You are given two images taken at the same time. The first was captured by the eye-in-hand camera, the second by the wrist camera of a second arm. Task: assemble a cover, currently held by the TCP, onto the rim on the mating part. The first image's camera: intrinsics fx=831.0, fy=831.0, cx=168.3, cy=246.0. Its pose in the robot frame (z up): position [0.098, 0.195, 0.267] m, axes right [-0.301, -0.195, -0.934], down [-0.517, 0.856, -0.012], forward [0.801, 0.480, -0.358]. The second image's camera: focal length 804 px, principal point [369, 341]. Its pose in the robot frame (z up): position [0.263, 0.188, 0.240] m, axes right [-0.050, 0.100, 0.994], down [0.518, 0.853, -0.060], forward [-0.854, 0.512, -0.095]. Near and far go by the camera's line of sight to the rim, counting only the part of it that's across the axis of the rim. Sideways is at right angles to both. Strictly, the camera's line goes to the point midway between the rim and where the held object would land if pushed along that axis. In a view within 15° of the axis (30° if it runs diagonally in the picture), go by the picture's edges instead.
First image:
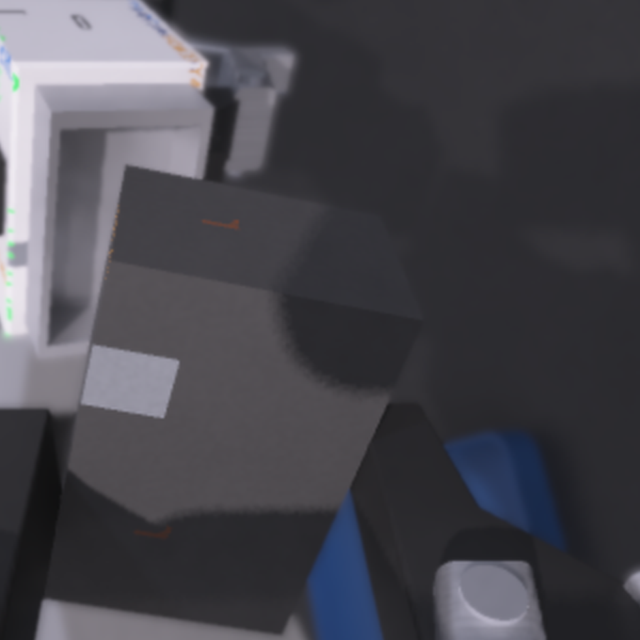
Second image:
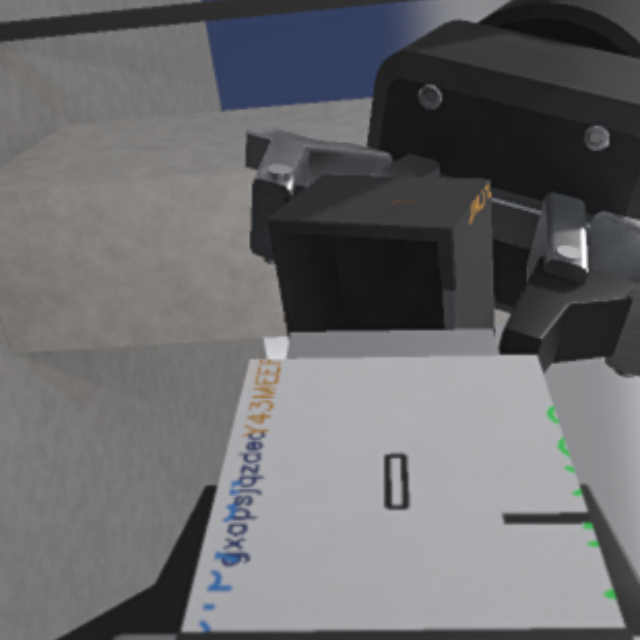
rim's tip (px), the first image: [121, 240]
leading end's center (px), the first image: [206, 354]
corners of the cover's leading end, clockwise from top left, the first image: [125, 163], [380, 214], [268, 503], [64, 469]
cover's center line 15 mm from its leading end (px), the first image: [208, 448]
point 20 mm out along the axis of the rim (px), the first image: [172, 328]
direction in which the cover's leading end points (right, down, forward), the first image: [0.02, -0.50, 0.86]
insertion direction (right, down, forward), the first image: [-0.34, -0.52, 0.78]
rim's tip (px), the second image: [393, 470]
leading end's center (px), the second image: [371, 364]
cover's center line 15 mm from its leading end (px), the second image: [406, 316]
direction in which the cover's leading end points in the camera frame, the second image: [-0.37, 0.49, -0.79]
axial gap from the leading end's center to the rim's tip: 24.4 mm
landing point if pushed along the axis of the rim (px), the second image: [370, 475]
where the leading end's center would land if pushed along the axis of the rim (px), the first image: [139, 244]
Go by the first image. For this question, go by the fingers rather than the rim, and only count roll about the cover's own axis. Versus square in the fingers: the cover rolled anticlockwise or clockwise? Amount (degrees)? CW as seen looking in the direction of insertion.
clockwise, 14°
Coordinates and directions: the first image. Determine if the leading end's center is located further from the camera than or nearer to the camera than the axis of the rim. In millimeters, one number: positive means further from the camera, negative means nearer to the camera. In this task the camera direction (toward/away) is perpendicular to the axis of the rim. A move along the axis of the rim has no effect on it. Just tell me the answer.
2.1
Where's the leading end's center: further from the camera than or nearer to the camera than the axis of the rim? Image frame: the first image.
further
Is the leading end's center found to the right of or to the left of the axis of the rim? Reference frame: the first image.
right
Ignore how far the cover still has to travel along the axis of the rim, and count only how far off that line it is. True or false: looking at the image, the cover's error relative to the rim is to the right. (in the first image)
True
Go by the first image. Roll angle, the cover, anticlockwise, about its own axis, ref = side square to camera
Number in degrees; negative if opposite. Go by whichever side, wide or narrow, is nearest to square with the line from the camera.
-14
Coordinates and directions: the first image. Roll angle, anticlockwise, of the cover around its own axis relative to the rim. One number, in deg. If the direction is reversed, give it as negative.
-5
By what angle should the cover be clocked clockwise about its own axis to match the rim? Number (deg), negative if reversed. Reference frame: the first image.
-5
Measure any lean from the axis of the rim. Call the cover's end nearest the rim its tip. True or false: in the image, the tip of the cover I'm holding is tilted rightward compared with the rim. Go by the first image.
True
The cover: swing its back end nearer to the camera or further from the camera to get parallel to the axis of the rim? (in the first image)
further
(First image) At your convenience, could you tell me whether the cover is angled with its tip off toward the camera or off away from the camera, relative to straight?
Away
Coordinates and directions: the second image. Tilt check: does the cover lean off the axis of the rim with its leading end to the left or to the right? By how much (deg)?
left, 21°
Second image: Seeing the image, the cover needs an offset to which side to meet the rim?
The right
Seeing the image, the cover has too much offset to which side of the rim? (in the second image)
The left
